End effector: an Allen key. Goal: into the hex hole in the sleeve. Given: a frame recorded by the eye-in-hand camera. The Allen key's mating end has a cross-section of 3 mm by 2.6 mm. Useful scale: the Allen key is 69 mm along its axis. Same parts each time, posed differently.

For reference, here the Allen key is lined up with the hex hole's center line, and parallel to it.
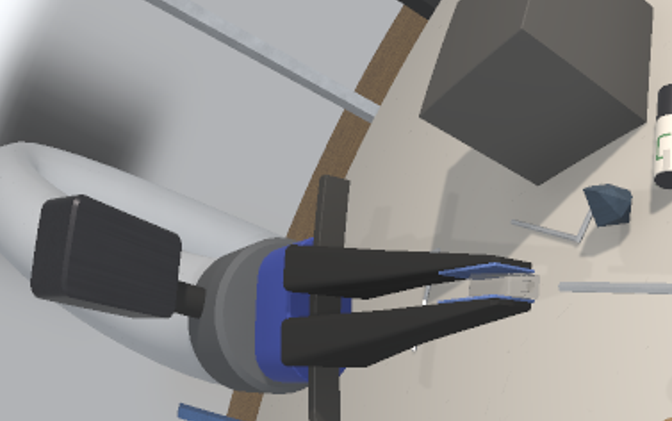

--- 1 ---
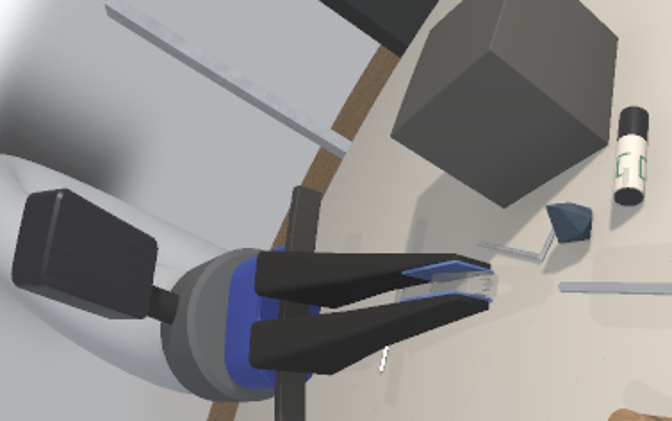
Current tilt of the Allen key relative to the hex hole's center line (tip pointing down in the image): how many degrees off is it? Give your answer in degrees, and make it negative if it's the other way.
-2

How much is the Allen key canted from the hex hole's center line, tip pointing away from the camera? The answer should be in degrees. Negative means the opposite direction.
+2

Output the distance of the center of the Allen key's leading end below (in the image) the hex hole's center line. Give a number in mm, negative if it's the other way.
+1.4

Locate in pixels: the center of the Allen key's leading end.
x=561, y=287
